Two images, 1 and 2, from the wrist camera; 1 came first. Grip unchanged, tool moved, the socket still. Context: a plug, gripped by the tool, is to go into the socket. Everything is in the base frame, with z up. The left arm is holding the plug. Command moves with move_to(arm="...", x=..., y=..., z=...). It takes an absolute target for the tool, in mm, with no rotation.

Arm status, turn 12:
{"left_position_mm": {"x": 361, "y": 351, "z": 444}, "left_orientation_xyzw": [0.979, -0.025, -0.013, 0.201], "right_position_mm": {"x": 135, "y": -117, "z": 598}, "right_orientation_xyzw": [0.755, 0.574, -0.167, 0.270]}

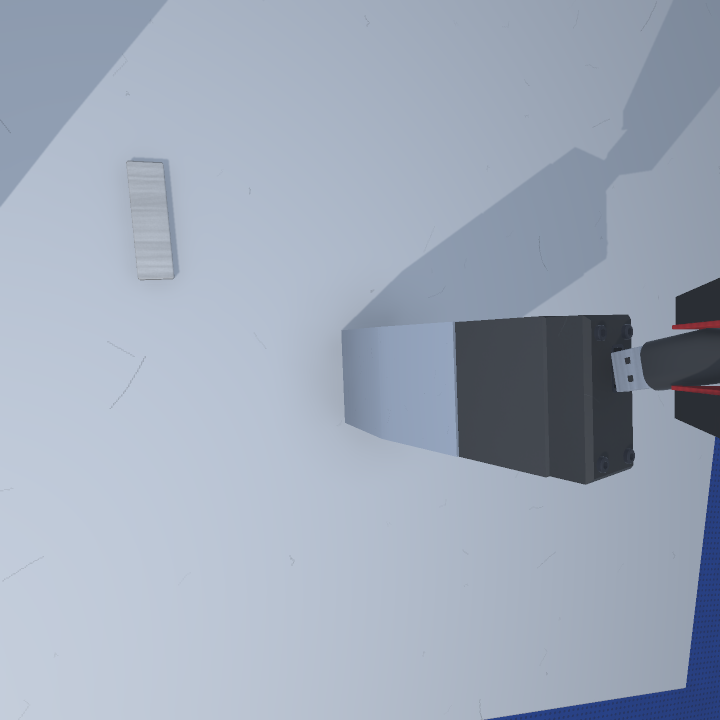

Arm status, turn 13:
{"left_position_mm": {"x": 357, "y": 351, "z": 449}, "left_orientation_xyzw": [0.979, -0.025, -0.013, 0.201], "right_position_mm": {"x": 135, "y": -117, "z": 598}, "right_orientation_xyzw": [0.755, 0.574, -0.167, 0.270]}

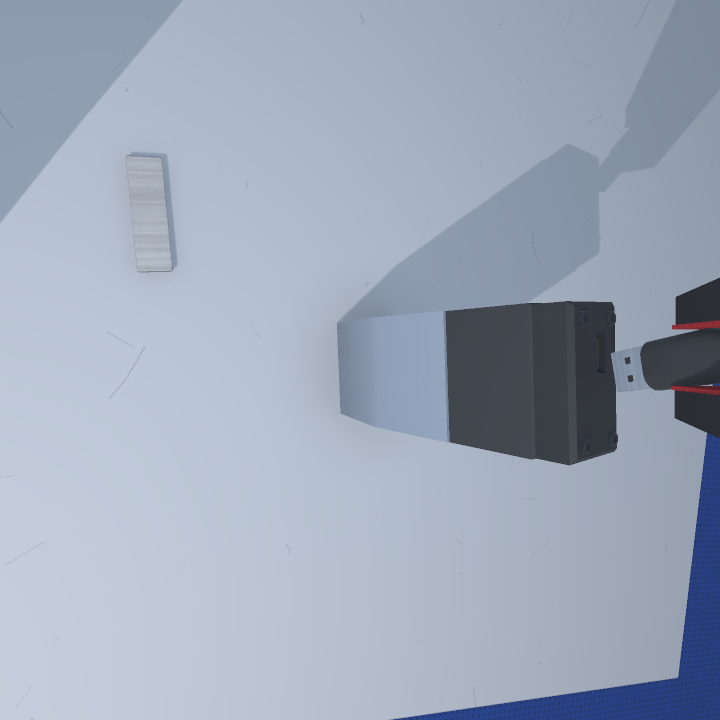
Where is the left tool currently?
{"x": 357, "y": 351, "z": 449}
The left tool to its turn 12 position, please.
move_to(arm="left", x=361, y=351, z=444)
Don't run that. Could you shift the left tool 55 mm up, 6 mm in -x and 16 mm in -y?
move_to(arm="left", x=351, y=335, z=504)
